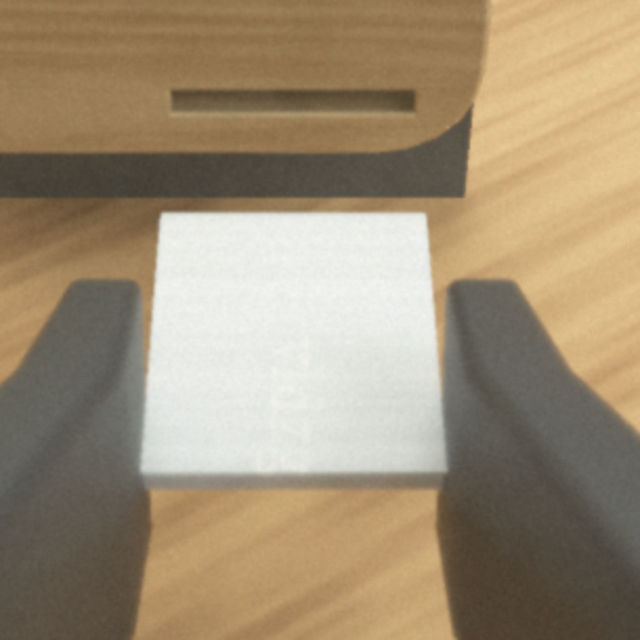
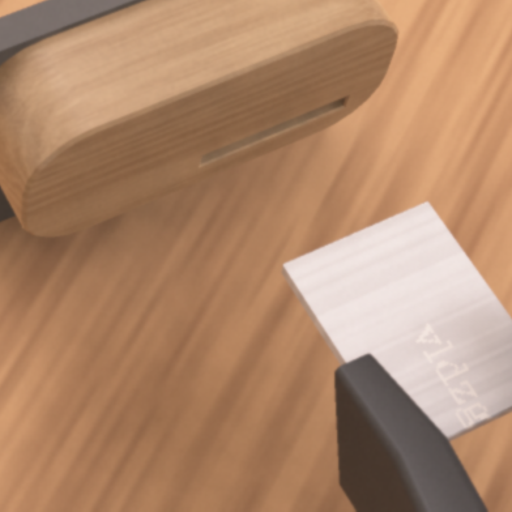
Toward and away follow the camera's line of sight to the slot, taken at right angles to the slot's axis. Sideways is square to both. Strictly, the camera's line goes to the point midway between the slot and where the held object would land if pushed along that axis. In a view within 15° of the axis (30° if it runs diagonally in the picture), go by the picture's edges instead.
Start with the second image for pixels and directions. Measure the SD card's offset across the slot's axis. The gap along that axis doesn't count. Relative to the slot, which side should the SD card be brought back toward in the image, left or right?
Left

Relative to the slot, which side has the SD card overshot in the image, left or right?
Right

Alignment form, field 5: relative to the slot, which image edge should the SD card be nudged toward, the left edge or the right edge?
Left edge

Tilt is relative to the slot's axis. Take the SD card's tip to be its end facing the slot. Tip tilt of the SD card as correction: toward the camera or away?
As correction, the tip should be tilted 2° toward the camera.

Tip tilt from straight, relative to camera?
2° away from the camera.

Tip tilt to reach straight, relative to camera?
2° toward the camera.

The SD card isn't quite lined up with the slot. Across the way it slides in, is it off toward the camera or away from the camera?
toward

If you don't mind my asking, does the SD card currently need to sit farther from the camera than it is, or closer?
farther

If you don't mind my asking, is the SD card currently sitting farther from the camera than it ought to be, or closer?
closer
